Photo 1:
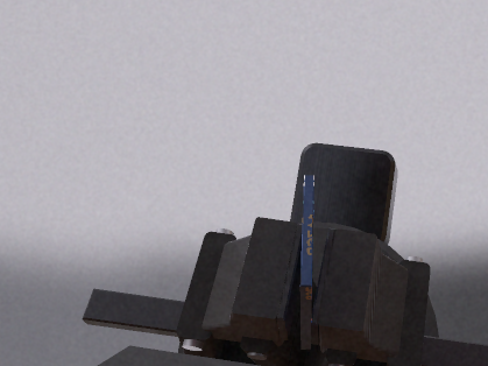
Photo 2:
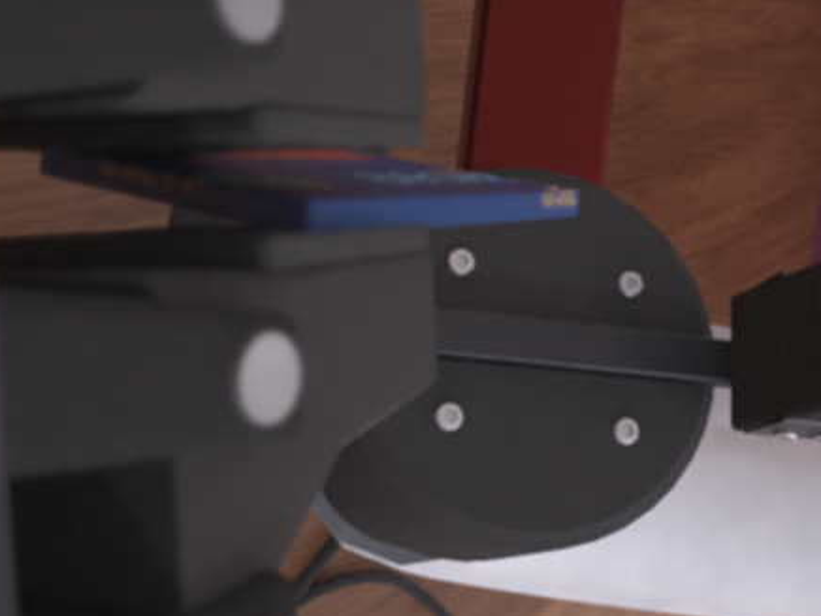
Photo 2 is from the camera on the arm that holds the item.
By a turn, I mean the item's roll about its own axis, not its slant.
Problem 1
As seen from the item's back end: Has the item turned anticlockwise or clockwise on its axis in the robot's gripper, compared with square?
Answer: clockwise

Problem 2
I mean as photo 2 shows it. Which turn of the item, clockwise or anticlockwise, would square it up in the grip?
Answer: anticlockwise

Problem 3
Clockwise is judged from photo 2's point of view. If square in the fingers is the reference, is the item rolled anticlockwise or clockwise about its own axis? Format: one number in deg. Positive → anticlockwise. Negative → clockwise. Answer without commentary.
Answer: -10

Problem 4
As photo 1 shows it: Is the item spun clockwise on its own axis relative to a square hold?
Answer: no
